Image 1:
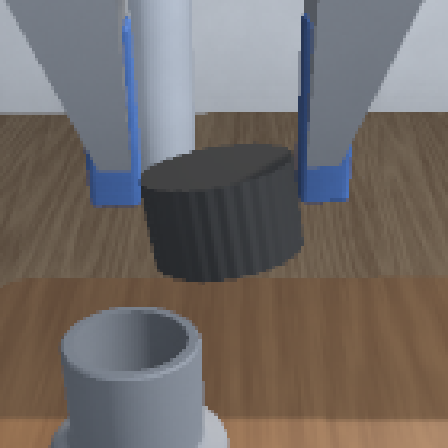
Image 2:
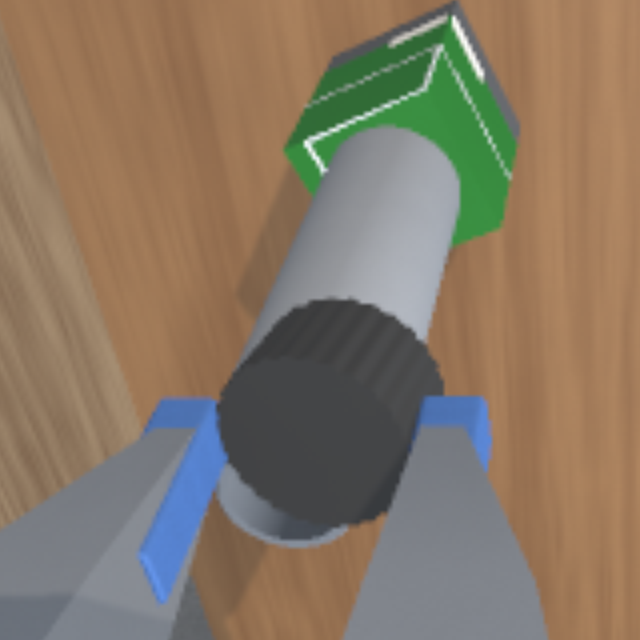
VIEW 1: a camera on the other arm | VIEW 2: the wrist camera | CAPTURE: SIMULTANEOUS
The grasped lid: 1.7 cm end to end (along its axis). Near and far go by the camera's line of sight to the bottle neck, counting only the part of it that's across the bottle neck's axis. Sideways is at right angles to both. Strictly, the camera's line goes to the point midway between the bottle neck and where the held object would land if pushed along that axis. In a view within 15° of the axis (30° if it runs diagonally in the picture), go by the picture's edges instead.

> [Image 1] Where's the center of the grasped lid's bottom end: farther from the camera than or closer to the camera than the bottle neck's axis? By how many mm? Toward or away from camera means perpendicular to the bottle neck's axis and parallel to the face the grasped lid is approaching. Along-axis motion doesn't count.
26.3 mm farther
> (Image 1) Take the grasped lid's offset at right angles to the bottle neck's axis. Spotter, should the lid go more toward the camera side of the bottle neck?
Yes
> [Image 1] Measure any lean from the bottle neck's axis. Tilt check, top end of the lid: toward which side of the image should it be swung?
Right
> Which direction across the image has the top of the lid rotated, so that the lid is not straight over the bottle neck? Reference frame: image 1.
Left
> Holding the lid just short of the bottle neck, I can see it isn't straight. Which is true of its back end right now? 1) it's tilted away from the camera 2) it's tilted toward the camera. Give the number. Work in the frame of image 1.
1
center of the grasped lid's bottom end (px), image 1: (229, 252)
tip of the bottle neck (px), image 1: (130, 339)
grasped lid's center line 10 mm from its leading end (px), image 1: (221, 201)
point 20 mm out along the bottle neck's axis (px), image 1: (121, 230)
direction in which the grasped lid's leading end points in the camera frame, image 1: [0.15, 0.85, 0.50]
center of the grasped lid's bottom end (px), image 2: (354, 382)
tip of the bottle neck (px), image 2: (284, 500)
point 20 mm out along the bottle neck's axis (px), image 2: (253, 589)
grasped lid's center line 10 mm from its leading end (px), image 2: (329, 419)
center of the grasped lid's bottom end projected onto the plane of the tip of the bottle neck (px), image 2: (357, 372)
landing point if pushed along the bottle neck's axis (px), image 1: (229, 265)
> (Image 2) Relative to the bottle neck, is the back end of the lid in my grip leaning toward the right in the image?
No
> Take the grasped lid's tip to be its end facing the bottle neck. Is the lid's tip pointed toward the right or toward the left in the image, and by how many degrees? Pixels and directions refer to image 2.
Toward the right, 10°
